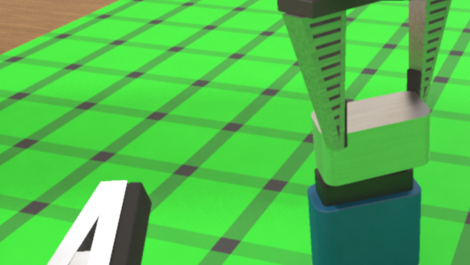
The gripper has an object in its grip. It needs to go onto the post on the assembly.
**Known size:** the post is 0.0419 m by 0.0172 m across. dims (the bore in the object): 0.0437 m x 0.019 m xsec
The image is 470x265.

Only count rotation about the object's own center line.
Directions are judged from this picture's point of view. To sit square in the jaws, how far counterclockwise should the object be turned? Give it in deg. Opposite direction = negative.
30.9

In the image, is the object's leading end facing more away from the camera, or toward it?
Away

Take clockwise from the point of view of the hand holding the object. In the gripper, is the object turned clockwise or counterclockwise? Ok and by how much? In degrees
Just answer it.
Clockwise, 30.9°

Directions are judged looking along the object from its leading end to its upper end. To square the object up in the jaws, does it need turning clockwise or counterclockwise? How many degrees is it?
Clockwise, 30.9°

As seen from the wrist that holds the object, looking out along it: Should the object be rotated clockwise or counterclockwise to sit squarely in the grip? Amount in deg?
Counterclockwise, 30.9°
